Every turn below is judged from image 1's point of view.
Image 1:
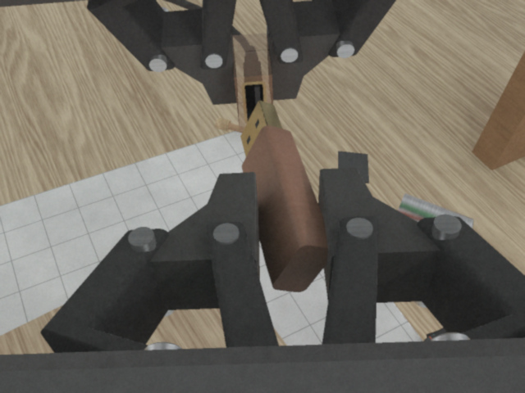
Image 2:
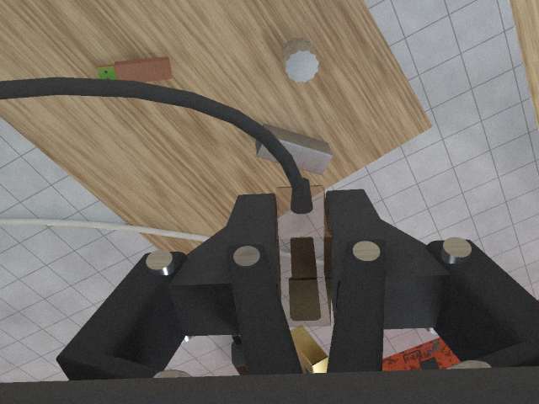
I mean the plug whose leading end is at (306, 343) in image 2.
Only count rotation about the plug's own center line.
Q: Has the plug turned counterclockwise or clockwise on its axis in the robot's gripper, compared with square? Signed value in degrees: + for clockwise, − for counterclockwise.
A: +28
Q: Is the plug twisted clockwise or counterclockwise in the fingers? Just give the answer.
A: Clockwise
